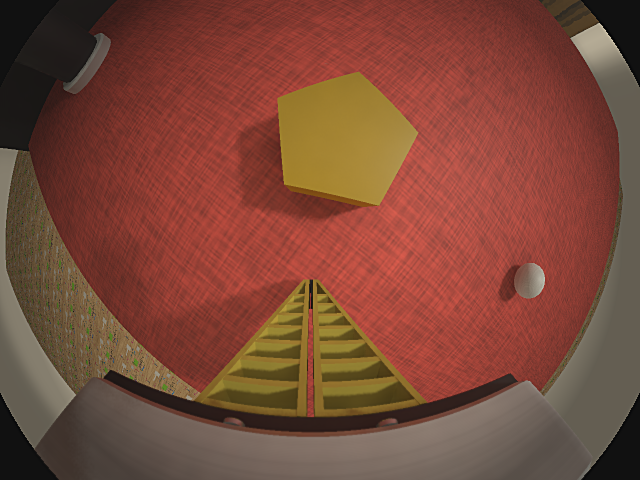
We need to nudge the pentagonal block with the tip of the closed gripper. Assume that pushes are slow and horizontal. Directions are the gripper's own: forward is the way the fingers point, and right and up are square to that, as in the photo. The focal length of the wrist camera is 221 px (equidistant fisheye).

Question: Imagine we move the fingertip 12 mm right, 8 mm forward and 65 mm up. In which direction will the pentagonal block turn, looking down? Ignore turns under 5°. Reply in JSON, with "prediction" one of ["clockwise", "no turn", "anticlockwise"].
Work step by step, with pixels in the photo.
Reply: The push goes from (311, 284) to (334, 176).
In the photo, it goes mostly up.
The center of mass is at (341, 142).
The push's line passes through the center of mass.
Pushing up, through the center of mass, slides it with almost no turn.
Answer: {"prediction": "no turn"}
